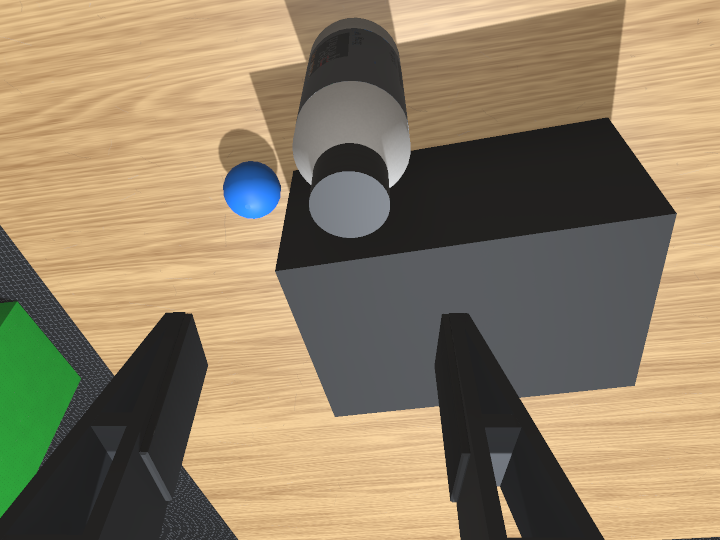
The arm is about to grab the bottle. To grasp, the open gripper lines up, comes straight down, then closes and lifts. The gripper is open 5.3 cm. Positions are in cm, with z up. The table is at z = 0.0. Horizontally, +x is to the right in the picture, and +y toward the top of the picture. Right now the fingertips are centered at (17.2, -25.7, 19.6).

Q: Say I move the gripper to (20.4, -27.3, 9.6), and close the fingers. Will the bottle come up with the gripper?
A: No
